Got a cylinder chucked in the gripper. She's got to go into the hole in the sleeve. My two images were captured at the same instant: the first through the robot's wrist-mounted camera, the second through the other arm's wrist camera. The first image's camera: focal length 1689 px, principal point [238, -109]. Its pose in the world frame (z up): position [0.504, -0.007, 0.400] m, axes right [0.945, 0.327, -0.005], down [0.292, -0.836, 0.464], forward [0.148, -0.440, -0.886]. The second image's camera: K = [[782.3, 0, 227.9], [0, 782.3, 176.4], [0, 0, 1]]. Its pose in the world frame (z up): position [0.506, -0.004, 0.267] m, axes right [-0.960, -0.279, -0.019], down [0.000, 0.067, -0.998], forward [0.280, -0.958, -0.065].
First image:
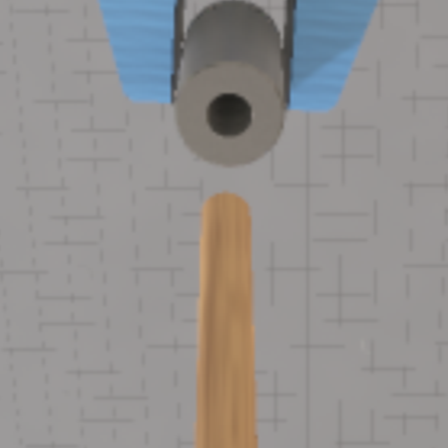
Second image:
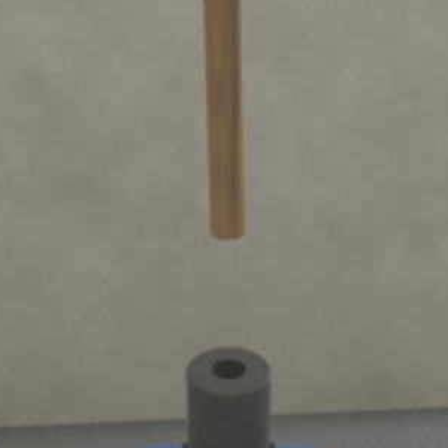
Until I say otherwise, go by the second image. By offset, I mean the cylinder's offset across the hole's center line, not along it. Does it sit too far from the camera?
Yes.
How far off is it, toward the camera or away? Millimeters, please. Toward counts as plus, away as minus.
-4.0 mm
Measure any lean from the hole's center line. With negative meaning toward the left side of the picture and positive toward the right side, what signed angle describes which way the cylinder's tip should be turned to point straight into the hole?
-2°
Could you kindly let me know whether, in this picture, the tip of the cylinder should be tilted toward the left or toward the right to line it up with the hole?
The tip should be tilted toward the left.
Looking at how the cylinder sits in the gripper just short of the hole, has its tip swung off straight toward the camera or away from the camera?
Its tip has swung 8° toward the camera.
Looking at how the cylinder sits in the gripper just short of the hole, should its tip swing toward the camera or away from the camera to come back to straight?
Its tip should swing 8° away from the camera.
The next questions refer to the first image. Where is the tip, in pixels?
[225, 212]
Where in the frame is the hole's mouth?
[229, 115]
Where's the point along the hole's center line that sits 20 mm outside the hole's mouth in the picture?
[226, 172]
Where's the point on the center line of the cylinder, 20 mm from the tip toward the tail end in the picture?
[226, 311]
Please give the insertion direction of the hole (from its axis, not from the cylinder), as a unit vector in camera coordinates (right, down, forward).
[0.01, -0.19, 0.98]
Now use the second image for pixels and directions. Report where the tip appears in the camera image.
[227, 235]
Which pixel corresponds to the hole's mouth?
[228, 368]
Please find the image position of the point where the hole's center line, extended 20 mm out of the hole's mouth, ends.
[229, 258]
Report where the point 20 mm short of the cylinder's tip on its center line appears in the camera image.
[224, 108]
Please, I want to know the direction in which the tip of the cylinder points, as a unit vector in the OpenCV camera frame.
[0.02, 0.98, 0.22]
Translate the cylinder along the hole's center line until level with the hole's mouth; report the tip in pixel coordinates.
[227, 355]
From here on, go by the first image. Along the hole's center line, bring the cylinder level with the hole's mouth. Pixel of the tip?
[229, 146]
